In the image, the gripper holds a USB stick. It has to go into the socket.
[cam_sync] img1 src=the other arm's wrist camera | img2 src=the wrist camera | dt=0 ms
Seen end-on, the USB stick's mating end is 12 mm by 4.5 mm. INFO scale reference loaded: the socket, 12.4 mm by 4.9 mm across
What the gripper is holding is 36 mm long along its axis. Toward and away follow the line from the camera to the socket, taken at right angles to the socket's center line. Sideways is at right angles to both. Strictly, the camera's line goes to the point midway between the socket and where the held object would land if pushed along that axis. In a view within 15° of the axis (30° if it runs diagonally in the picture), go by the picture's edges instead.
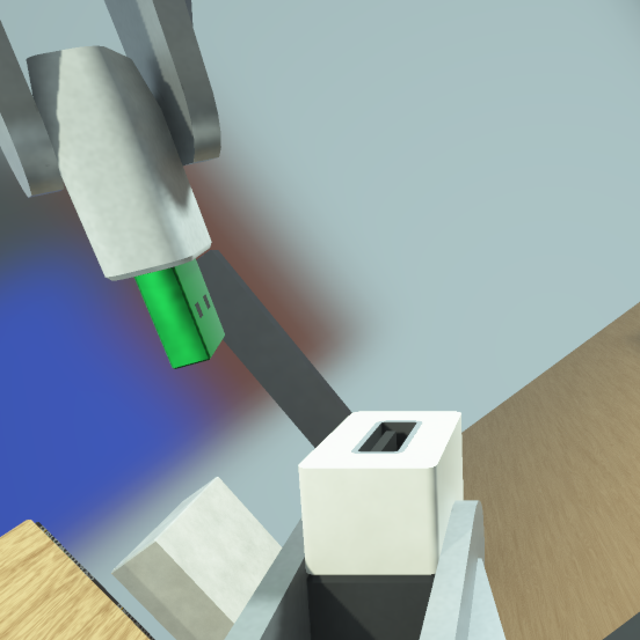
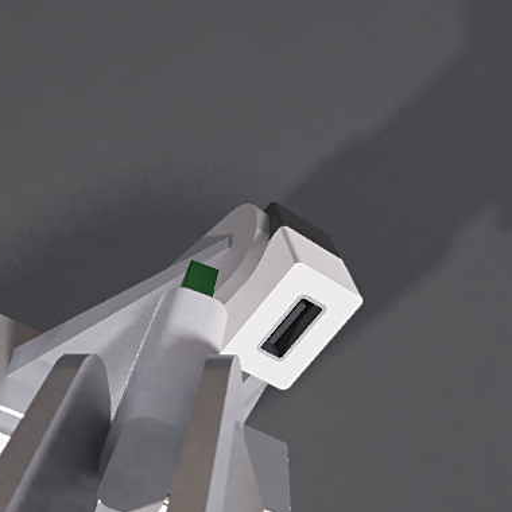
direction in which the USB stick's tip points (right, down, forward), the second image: [0.01, -0.43, 0.90]
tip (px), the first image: (201, 352)

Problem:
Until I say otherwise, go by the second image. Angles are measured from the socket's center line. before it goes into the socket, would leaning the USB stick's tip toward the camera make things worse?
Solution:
no

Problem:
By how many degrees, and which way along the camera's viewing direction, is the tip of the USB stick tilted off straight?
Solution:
3.9° away from the camera

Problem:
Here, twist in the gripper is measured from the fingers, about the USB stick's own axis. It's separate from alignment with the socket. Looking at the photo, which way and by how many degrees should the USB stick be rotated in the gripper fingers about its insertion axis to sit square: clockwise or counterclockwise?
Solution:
counterclockwise, 23.9°

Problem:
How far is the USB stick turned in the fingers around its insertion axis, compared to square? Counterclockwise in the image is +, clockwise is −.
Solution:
-23.9°
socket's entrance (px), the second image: (291, 328)
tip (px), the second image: (192, 294)
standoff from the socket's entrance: 11 mm
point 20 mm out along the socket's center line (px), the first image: (382, 281)

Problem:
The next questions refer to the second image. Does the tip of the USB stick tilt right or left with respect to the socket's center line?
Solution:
right

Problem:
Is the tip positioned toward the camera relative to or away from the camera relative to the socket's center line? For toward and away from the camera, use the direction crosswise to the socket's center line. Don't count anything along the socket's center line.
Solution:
toward

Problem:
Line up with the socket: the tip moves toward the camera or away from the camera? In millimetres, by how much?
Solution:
20 mm away
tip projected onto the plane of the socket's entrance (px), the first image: (208, 431)

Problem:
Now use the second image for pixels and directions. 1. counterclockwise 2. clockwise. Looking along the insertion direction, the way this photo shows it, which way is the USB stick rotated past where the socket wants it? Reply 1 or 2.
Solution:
1
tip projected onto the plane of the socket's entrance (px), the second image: (185, 259)
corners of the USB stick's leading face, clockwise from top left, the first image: (192, 345), (226, 336), (211, 359), (172, 370)

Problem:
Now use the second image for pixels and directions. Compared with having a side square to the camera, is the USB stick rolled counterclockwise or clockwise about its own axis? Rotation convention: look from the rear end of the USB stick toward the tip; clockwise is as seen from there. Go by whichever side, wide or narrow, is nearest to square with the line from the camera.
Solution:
clockwise
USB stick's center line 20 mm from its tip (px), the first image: (139, 198)
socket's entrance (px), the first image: (389, 436)
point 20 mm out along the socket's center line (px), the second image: (318, 403)
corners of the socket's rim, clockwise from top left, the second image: (302, 297), (323, 308), (280, 358), (259, 347)
